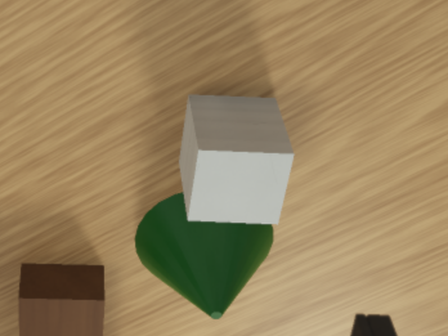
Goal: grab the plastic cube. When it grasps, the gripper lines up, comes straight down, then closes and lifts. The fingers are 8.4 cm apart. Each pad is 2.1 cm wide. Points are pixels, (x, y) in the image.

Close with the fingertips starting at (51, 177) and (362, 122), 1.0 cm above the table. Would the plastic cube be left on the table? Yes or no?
No
